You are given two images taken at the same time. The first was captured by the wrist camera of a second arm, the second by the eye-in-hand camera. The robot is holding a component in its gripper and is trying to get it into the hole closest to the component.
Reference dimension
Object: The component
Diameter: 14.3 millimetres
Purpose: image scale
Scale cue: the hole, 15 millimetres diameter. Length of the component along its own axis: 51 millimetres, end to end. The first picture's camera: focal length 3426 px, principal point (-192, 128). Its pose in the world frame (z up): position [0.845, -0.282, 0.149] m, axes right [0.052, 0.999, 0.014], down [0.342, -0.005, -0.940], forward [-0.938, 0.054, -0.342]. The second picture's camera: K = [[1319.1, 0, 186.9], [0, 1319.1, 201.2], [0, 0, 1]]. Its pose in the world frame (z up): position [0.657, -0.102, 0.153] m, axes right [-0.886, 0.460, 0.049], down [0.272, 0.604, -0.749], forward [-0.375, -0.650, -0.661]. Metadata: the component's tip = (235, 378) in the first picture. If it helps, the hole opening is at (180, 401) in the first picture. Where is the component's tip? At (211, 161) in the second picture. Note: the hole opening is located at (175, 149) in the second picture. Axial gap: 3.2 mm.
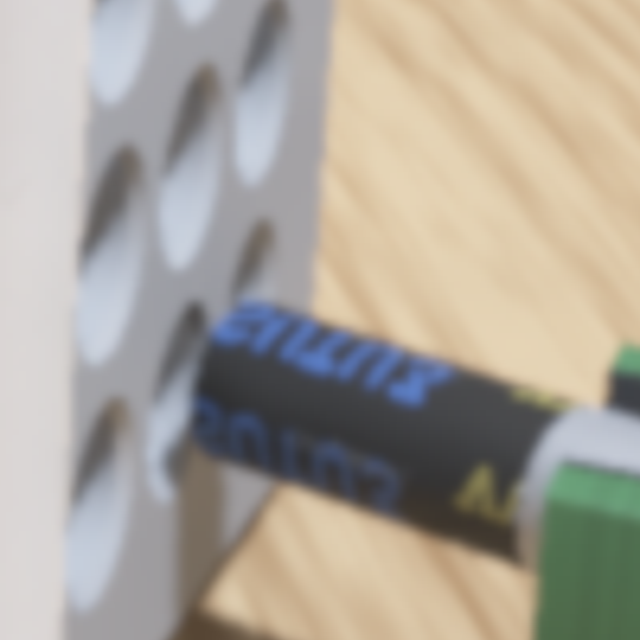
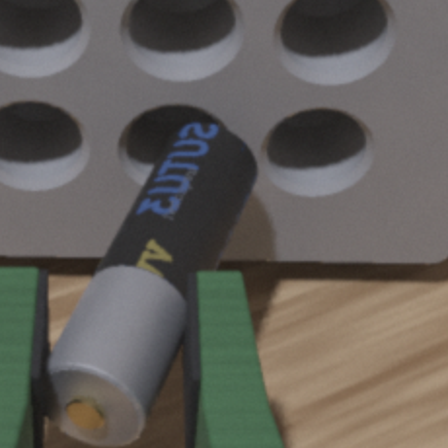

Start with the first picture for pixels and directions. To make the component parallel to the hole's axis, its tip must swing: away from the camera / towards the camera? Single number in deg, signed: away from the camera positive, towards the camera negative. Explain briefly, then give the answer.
If it were straight, the component would be seen about 76° from end-on
It's seen about 59° from end-on
Its back end leans 76 - 59 = 17° towards the camera, so its tip points away from the camera
Answer: -17
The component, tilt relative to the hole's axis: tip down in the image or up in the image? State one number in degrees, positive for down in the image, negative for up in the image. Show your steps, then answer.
Tip at (235, 378)
20 mm back along its center line: (434, 446)
If it were straight, that would be at (466, 419)
The difference has a component of 32.1 px down in the image
At about 12.13 px/mm, that's 32.1 / 12.13 = 2.6 mm
Its back end leans asin(2.6 / 20) = 7° that way, so its tip points up in the image
Answer: -7
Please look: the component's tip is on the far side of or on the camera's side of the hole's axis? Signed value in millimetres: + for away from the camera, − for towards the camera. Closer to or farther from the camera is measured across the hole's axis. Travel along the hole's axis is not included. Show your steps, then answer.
The first picture: tip at (235, 378), hole at (180, 401)
The second picture: tip at (211, 161), hole at (175, 149)
Let g be the gap along the axis, d the offset away from the first picture's camera, and s the offset downward in the first picture
s ≈ -2.7 mm
In the first picture it looks 4.3 mm out along the axis: 0.97 g + 0.25 d = 4.3
In the second picture it looks 5.3 mm across the axis (right is positive): 0.88 d - 0.48 s = 5.3
Solving: g = 3.3 mm, d = 4.6 mm
Answer: 4.6
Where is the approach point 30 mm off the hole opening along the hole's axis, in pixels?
(534, 465)
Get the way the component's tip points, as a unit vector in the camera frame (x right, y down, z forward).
[-0.74, -0.23, 0.64]
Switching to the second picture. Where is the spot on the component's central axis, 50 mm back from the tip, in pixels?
(88, 408)
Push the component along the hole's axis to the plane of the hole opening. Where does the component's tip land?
(211, 147)
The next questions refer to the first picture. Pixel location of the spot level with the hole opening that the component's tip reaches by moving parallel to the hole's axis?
(198, 372)
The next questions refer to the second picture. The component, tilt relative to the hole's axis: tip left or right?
Right
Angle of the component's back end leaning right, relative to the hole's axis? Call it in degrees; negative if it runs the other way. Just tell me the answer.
-19
